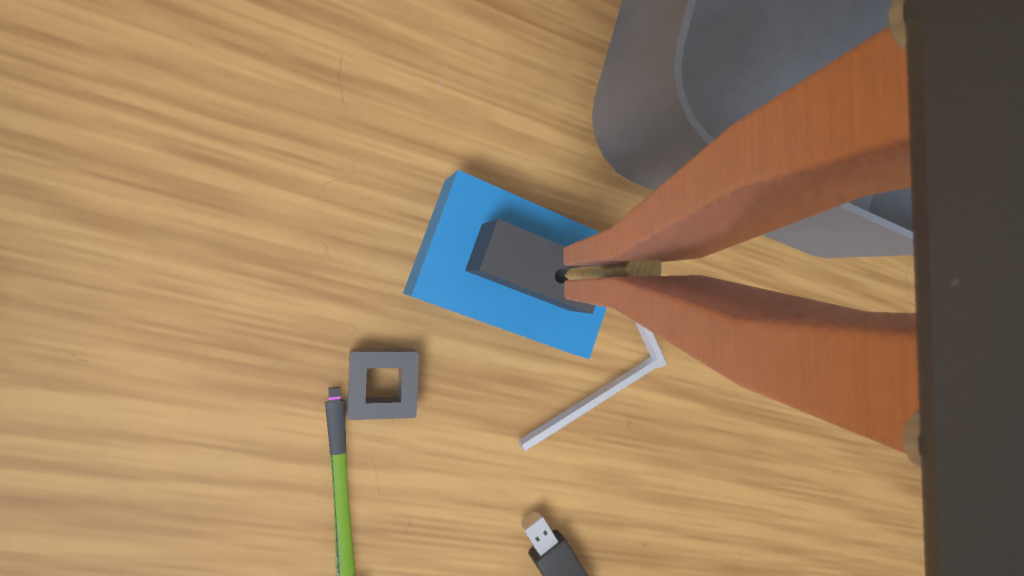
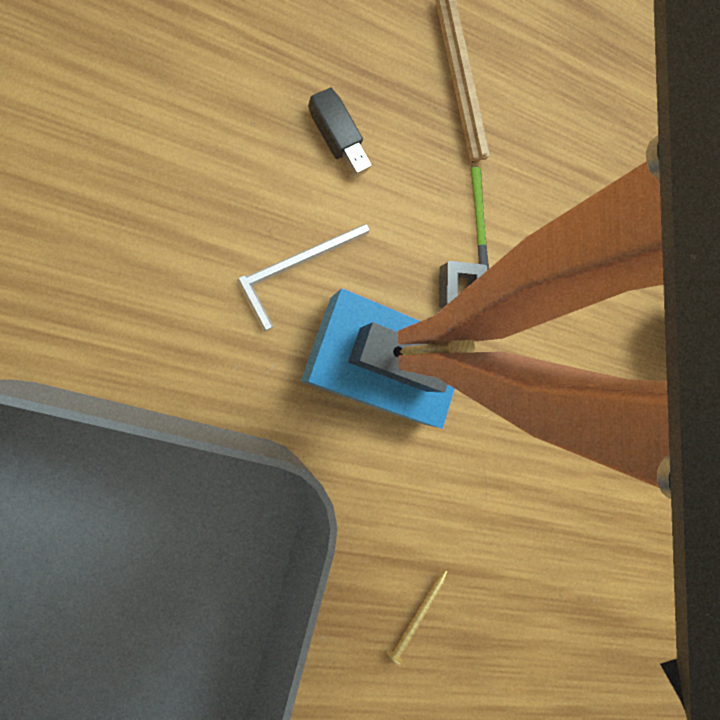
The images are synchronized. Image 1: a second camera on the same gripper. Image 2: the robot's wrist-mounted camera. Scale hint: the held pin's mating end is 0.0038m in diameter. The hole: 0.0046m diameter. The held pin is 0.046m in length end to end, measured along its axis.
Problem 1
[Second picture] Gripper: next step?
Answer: It's lined up and straight, so guide it straight in.
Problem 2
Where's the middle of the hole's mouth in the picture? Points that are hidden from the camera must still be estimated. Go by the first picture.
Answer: (561,276)
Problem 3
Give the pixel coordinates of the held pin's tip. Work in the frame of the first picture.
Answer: (565,275)
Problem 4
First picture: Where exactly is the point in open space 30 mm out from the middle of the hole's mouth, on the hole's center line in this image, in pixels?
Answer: (608,276)
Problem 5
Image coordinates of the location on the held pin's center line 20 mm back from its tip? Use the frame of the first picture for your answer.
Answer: (594,272)
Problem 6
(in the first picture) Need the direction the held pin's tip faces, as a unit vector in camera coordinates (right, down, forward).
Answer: [-0.30, 0.02, 0.95]
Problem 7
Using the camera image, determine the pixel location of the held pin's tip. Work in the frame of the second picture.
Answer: (401,351)
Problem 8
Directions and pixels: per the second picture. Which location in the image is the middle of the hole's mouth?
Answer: (398,351)
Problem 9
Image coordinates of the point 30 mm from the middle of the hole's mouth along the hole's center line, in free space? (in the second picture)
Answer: (431,345)
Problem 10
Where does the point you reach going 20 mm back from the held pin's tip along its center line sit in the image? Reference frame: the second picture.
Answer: (423,349)
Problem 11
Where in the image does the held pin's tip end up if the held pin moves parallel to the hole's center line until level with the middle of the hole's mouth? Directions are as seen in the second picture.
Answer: (398,352)
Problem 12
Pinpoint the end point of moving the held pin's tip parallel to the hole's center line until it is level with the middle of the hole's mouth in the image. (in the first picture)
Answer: (561,275)
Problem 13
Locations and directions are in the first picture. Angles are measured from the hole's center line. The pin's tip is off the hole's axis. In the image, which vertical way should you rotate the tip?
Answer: Up
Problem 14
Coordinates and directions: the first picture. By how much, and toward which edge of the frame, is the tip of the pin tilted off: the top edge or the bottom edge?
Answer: 2° toward the bottom edge
